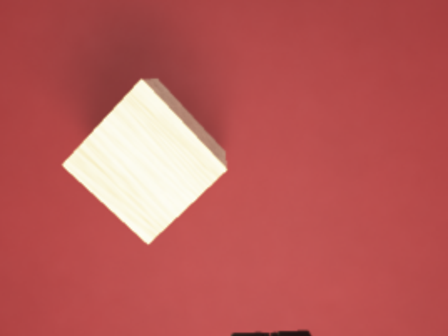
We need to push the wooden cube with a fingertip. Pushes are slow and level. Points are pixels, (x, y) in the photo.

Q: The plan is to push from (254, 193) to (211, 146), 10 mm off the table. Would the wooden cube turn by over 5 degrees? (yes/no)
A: yes
